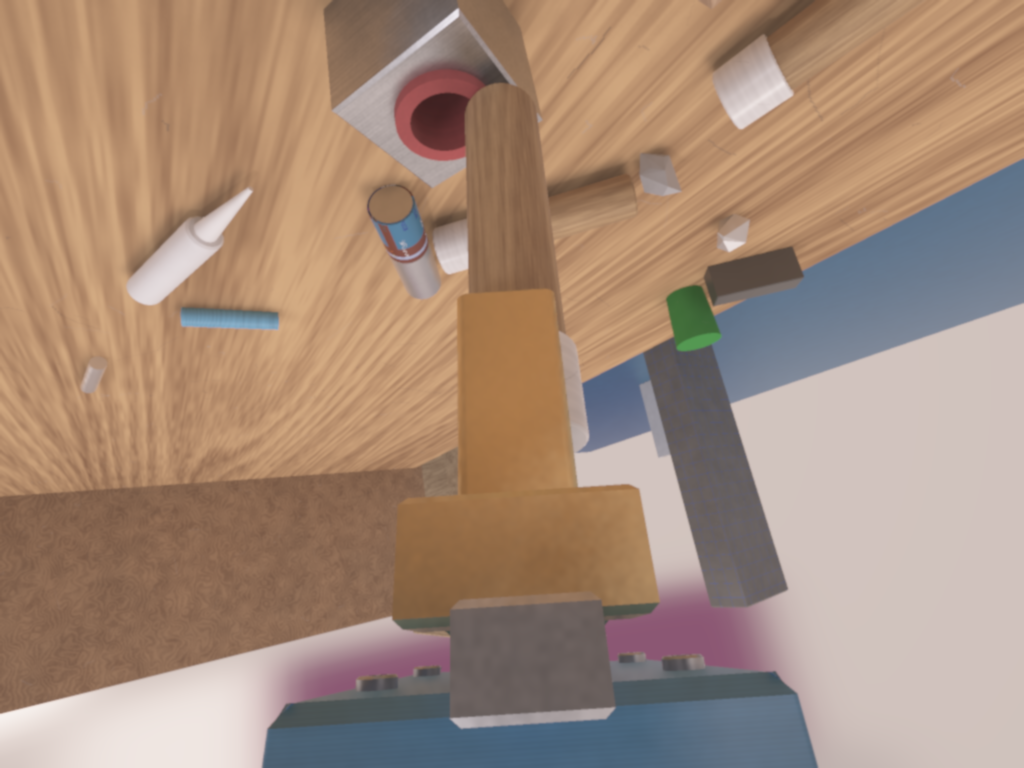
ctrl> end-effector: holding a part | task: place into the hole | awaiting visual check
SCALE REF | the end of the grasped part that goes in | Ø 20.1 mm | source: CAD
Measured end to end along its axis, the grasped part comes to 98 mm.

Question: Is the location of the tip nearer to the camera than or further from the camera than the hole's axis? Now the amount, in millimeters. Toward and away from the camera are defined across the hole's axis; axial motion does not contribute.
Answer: Nearer, 0.7 mm

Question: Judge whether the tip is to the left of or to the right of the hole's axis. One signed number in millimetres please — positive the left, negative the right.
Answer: -15.4

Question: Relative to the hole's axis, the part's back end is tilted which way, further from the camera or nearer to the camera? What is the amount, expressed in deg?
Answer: Nearer, 11 deg

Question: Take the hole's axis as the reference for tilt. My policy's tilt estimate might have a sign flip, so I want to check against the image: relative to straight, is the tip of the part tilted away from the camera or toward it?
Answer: The tip is tilted away from the camera.

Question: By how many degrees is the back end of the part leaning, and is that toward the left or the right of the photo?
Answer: 5°, toward the left.

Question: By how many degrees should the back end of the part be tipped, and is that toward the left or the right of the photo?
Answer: 5°, toward the right.
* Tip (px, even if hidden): [500, 116]
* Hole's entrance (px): [446, 123]
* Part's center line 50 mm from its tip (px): [511, 252]
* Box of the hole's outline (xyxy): [410, 92, 482, 150]
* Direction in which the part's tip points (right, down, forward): [-0.06, -0.88, 0.47]
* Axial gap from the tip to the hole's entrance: 2.1 mm
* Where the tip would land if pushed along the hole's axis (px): [499, 111]
